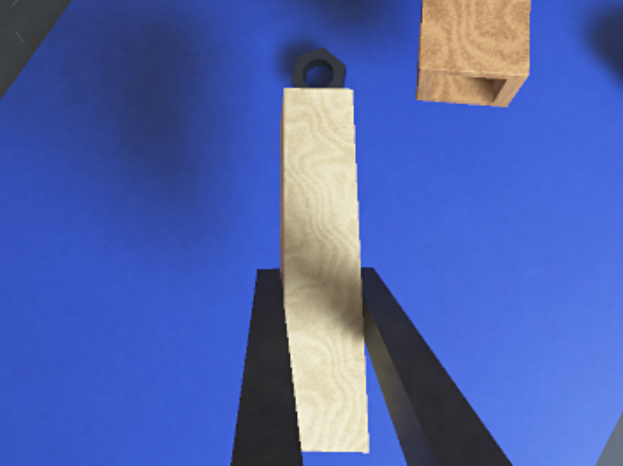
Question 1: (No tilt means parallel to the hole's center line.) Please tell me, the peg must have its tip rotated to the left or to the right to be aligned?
To the right.
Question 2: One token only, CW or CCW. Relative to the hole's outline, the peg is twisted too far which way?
CW
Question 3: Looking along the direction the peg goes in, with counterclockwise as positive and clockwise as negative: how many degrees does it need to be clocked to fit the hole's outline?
10.6°
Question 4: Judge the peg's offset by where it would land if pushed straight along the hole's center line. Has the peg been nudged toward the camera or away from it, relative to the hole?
Toward it
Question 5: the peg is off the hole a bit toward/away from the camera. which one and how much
toward, 11.7 mm
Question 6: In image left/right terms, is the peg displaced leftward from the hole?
Yes
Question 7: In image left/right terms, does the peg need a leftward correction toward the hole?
No
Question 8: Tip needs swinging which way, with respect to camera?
Toward the camera.
